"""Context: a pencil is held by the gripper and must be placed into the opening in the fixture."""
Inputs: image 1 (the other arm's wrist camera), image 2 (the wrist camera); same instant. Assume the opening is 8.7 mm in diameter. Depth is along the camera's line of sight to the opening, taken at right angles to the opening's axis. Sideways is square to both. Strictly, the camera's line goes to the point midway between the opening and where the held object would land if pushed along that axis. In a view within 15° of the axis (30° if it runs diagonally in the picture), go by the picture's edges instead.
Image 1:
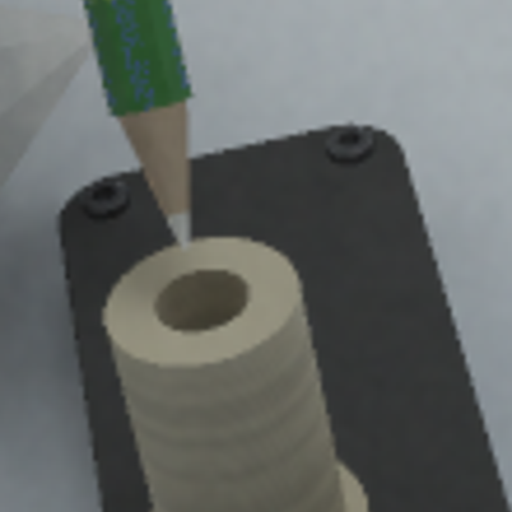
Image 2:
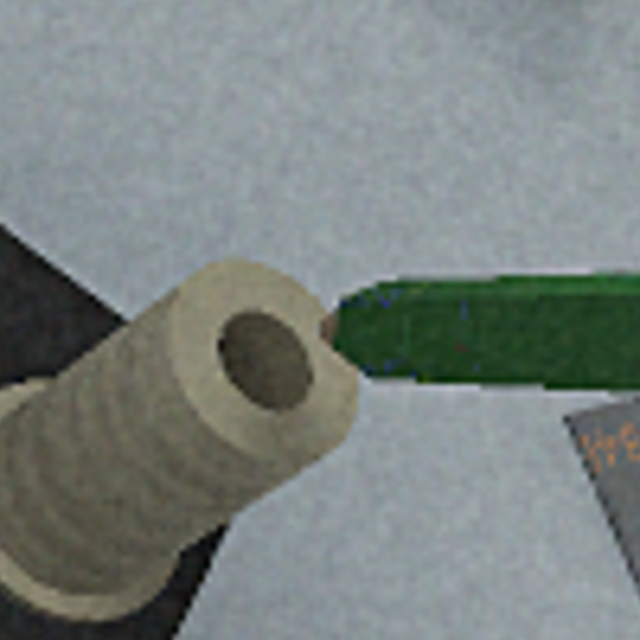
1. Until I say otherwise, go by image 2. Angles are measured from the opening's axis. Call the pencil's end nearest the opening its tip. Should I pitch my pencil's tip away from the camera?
No.

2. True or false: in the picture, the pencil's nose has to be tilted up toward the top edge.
False

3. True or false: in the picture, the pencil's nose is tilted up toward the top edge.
True
